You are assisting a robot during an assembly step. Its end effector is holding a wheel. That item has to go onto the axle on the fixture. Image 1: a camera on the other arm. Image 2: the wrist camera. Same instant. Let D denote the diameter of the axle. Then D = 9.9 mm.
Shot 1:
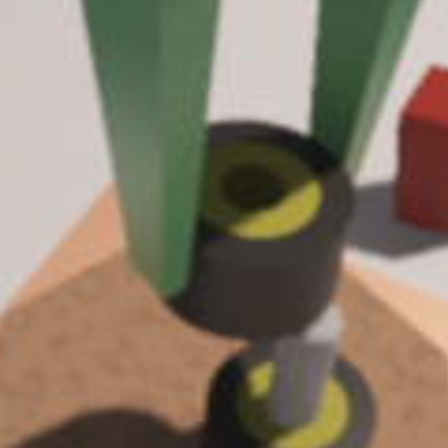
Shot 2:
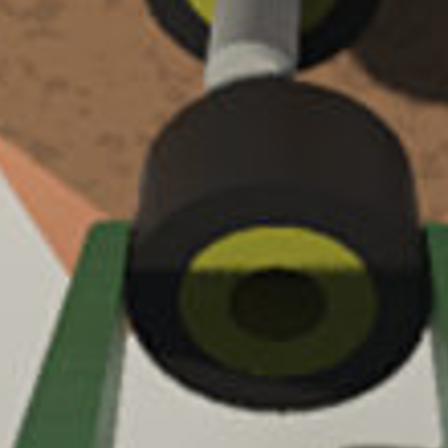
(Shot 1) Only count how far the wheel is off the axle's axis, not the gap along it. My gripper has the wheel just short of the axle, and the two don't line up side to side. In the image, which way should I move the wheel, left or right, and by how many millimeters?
Right, 12 mm
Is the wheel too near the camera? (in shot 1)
No
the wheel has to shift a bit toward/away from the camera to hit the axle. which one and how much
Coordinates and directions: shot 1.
toward, 6 mm
